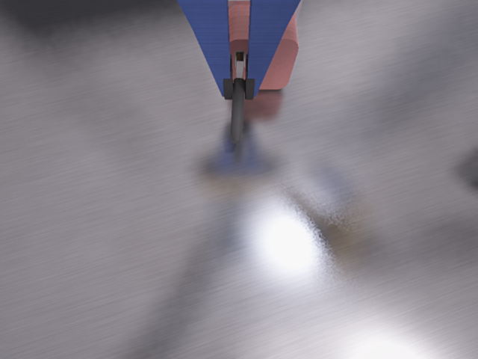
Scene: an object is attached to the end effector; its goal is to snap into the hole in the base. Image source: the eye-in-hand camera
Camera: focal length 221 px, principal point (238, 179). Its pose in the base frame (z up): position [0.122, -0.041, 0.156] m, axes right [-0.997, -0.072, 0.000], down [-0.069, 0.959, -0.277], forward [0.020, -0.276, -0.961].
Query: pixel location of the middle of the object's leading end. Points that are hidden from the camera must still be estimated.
(240, 66)

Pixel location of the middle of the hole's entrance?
(240, 59)

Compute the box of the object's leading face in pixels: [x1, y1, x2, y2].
[236, 60, 243, 70]

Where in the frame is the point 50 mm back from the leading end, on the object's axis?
(236, 137)

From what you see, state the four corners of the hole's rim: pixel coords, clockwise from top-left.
(236, 52), (244, 52), (243, 66), (236, 66)

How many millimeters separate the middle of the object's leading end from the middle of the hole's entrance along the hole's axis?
3 mm

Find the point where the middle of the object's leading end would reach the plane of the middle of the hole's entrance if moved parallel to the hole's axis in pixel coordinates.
(240, 62)

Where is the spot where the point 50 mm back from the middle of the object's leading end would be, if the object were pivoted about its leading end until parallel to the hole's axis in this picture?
(240, 131)

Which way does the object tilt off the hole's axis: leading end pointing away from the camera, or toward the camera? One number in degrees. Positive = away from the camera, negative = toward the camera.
-13

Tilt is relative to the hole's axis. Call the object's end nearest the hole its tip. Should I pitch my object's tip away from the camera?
Yes.

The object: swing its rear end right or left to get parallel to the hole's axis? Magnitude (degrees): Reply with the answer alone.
Right, 3°

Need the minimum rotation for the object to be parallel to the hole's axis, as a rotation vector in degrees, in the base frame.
[13, 1, 3]

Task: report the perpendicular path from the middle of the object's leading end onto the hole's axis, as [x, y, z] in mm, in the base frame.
[0.2, 0.0, 2.4]

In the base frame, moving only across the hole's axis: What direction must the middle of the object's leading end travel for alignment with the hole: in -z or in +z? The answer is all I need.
+z

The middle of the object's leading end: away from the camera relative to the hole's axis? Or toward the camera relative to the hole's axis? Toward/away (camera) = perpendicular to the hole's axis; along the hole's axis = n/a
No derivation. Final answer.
Away

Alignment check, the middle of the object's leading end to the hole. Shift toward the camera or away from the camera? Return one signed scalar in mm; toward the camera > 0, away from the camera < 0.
2
